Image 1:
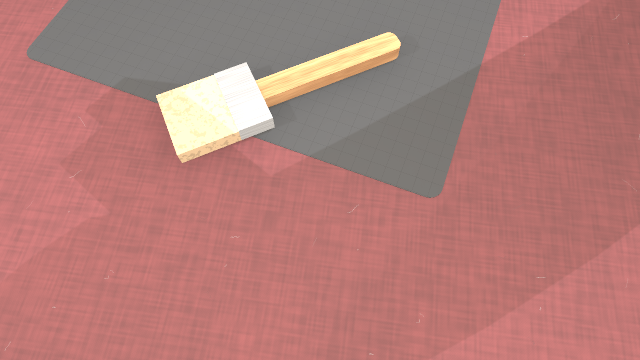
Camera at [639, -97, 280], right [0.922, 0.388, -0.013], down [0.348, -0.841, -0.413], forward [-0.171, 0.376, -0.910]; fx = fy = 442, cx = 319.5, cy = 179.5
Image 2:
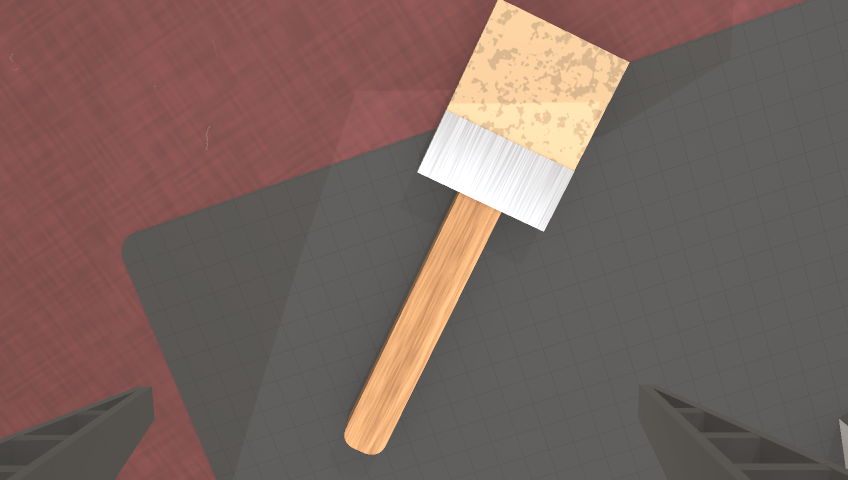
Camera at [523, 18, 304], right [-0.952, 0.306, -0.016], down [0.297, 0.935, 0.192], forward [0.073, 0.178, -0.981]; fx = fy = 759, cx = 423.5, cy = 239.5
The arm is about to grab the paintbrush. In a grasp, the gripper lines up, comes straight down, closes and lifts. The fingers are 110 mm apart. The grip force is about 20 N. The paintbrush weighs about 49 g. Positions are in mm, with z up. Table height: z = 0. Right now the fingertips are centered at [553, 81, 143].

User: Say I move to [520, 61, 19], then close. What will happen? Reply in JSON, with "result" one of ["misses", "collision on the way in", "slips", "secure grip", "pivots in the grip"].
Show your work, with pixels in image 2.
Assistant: Open fingertips: [331, 200] and [622, 197]
Their height above the table: 19 mm
Way in: clear.
Between the pads: nothing. They close 6 mm short of it.
Answer: {"result": "misses"}
